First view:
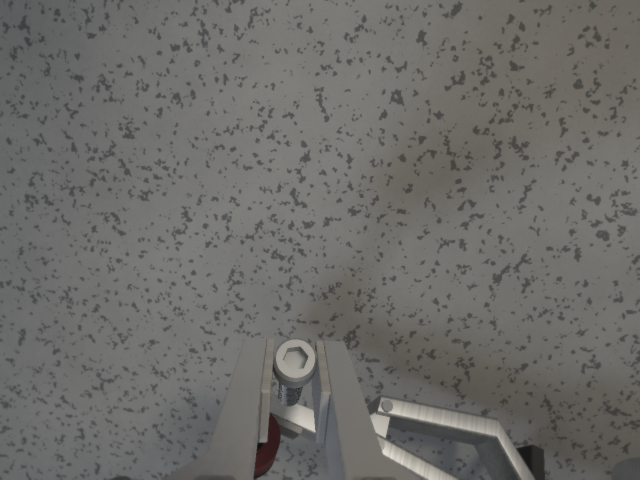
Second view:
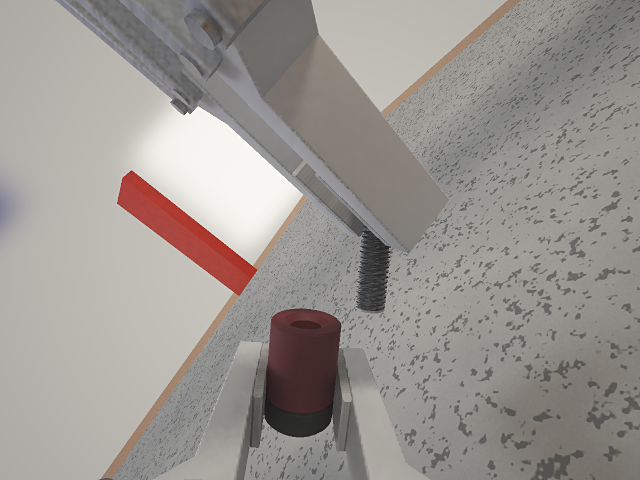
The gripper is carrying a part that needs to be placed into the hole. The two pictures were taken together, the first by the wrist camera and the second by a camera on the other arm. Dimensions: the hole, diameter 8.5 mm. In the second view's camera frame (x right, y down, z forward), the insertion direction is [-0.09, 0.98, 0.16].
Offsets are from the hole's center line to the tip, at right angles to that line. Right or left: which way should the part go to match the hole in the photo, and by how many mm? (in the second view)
Left, 16.2 mm
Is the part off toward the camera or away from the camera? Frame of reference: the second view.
toward the camera
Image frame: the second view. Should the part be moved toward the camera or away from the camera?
away from the camera
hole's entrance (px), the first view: (252, 437)
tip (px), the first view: (289, 394)
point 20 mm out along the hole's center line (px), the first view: (252, 423)
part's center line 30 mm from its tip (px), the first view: (294, 364)
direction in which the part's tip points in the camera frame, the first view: [-0.12, 0.61, 0.78]
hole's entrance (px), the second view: (306, 320)
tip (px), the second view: (369, 308)
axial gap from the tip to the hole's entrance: 6.8 mm
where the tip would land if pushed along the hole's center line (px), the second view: (366, 333)
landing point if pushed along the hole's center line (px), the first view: (287, 400)
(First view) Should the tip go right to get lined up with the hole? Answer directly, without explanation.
no
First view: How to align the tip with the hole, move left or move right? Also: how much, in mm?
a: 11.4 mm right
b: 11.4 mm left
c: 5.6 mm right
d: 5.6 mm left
b
